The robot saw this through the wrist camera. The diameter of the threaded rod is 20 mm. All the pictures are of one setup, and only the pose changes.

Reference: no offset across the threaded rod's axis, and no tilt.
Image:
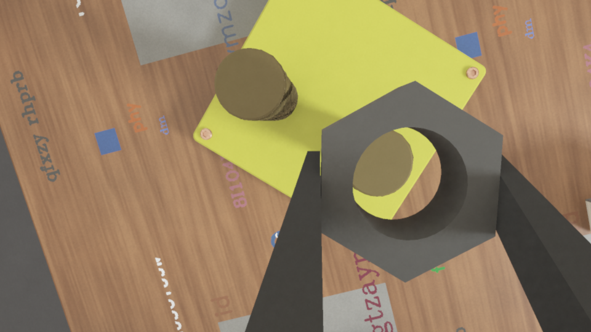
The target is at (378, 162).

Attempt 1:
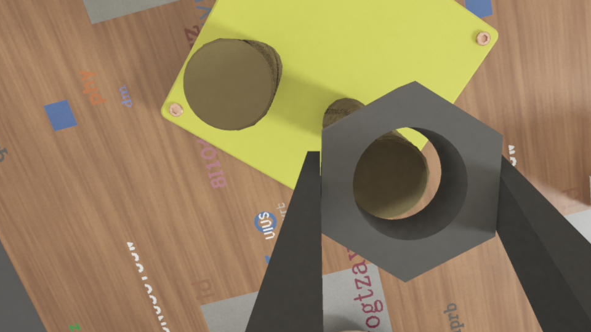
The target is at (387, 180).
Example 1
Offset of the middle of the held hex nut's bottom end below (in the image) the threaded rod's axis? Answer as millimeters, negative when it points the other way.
-2.6
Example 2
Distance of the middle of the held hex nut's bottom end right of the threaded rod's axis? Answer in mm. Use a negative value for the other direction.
0.5
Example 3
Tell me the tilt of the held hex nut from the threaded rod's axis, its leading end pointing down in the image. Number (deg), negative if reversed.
9
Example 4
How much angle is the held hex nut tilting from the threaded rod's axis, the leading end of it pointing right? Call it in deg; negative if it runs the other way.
3
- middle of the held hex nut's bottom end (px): (393, 173)
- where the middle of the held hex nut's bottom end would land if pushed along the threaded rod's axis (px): (390, 169)
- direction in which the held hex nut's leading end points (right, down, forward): [0.02, -0.13, 0.99]

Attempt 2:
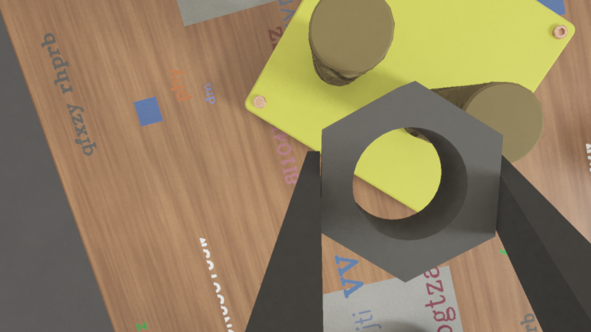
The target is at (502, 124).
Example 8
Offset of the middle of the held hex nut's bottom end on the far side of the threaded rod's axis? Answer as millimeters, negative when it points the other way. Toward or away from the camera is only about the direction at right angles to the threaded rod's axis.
-20.9
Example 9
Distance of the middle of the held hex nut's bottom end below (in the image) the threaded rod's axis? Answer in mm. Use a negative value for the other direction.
18.4
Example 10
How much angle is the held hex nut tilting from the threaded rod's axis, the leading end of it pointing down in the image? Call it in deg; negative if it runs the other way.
2
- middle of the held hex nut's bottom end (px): (393, 173)
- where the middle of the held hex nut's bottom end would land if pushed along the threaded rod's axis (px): (388, 168)
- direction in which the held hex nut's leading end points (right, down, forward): [0.02, -0.13, 0.99]

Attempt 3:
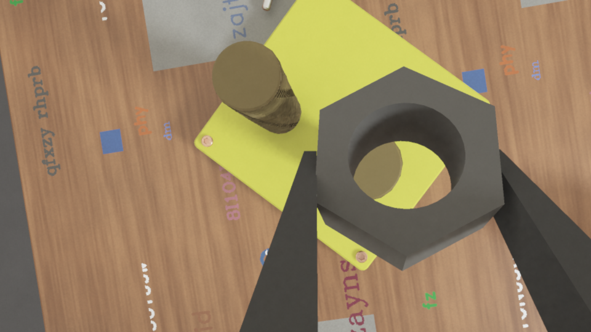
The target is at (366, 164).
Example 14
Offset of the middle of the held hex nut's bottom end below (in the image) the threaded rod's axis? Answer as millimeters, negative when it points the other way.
4.6
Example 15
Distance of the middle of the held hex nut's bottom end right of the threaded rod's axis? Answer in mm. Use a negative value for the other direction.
5.5
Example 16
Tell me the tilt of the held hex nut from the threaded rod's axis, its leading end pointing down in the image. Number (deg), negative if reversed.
21
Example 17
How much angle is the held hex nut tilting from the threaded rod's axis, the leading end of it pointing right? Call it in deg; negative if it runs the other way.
6
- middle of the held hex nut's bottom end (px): (401, 184)
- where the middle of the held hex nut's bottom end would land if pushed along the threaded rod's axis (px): (387, 181)
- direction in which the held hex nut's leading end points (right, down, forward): [0.15, 0.35, 0.92]

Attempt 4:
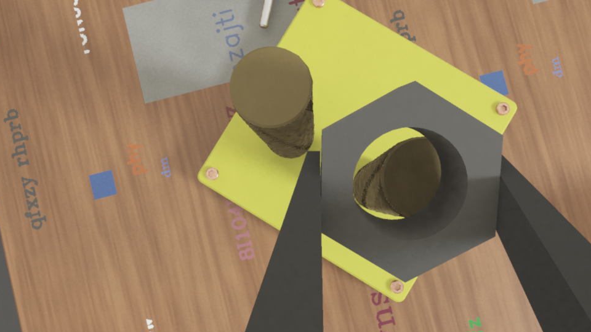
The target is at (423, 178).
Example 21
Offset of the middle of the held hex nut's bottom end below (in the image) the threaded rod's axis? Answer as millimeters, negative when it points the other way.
-0.9
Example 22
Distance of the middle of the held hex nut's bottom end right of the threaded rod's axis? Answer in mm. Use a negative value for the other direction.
-7.4
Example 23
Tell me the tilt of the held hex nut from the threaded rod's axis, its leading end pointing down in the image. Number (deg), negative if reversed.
-10
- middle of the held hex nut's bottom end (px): (393, 173)
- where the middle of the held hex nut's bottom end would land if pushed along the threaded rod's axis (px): (390, 174)
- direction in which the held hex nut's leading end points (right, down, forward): [0.02, -0.13, 0.99]

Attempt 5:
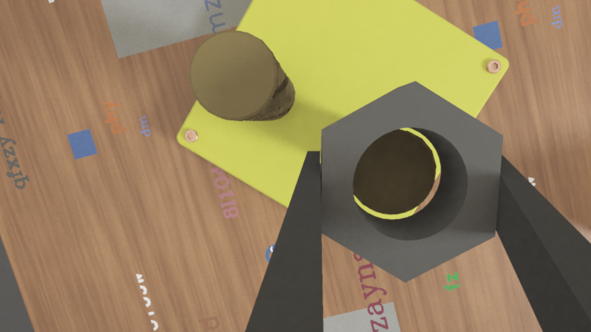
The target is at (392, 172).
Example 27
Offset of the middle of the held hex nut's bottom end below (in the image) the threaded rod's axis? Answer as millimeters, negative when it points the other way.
0.0
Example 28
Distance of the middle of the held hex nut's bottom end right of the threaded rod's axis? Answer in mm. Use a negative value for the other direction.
0.0
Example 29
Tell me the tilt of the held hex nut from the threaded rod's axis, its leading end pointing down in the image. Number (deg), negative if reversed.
0
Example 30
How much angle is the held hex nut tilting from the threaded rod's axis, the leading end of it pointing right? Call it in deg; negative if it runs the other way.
0
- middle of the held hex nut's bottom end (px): (393, 173)
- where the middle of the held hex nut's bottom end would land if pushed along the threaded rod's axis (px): (392, 172)
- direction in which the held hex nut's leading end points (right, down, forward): [0.01, -0.14, 0.99]
